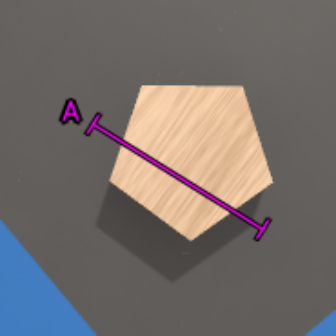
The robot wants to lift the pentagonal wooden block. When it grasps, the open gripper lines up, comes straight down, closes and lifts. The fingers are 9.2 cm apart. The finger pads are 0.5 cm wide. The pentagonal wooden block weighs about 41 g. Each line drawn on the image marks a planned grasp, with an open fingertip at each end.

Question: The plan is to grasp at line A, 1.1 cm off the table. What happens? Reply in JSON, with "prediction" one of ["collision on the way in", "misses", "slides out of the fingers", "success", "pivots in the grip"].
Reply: {"prediction": "success"}
